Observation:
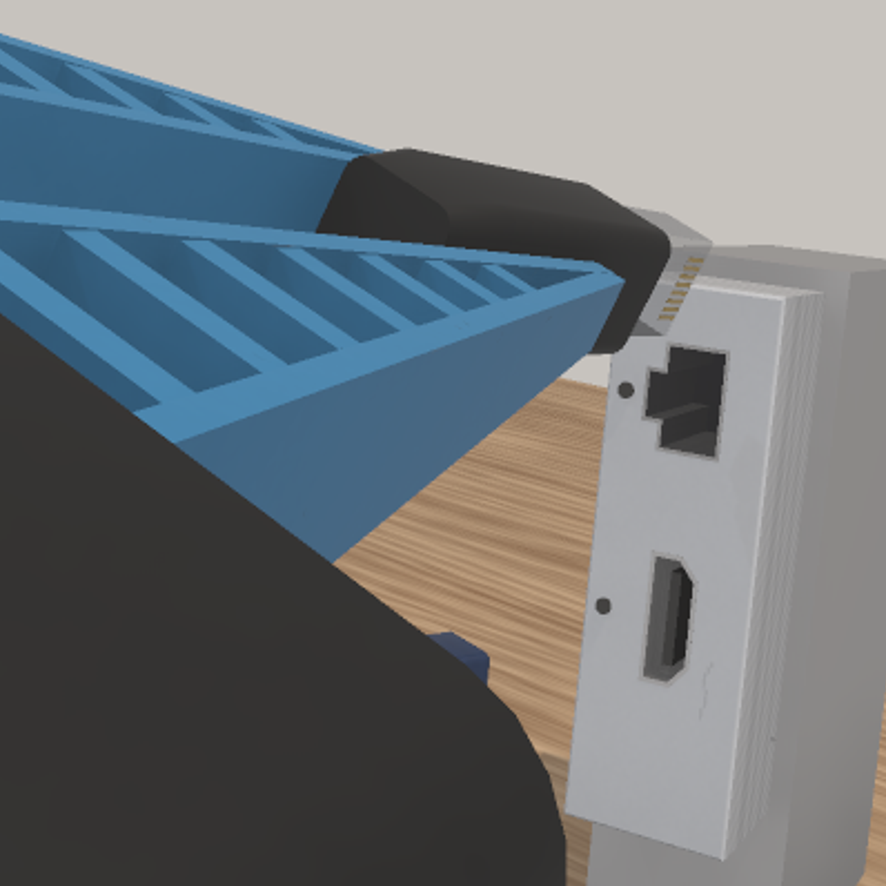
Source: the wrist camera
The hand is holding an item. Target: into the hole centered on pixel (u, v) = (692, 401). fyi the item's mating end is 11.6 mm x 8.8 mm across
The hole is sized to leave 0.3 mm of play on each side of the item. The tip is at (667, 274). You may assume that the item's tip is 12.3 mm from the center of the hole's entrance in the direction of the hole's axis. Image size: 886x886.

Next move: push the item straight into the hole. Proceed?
No. Tilt the item's back end 4.7° down in the image and 3.4° towards the camera, pivoting on its tip. Roll it 21.9° counterclockwise, as seen from its back end. Shift the item 14.5 mm down in the image and 4.8 mm away from the camera. Then slide it straight in.
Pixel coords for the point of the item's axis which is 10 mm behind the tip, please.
(622, 270)
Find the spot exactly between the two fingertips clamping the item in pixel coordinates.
(513, 257)
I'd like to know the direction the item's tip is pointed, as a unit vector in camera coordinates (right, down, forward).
[0.44, 0.06, 0.89]
